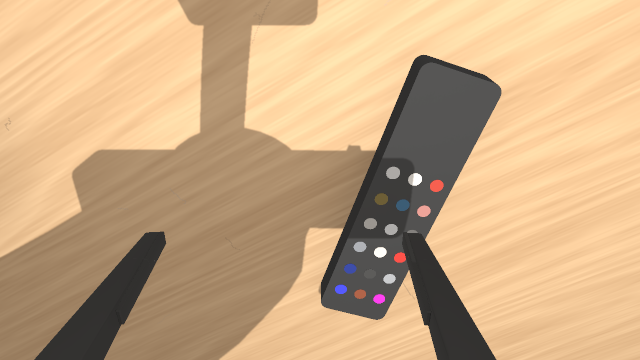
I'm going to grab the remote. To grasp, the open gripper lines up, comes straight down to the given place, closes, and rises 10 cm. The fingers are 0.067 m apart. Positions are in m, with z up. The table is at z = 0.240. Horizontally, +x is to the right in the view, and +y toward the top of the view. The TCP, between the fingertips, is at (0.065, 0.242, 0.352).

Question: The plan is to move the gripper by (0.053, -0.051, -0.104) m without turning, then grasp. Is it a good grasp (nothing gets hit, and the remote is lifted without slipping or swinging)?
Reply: Yes.

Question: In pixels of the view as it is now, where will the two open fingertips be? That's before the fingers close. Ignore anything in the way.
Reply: (338, 203) and (461, 203)
